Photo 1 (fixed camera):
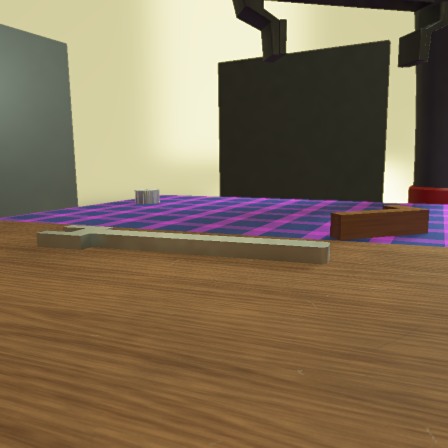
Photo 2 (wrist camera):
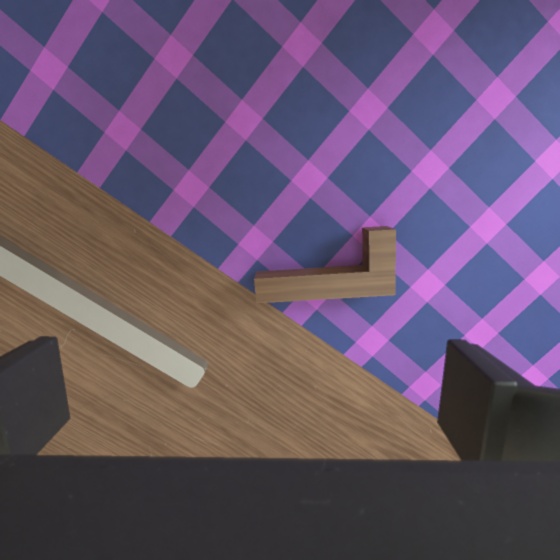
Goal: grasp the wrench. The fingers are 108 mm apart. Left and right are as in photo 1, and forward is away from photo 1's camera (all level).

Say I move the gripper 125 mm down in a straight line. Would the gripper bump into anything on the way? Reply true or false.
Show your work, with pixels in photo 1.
Path of the gripper's tip: (346, 61) to (341, 222)
Height above the table: 137 mm to 12 mm
After 117 mm, a finger hits the L-shaped wooden piece at (396, 209).
Answer: true
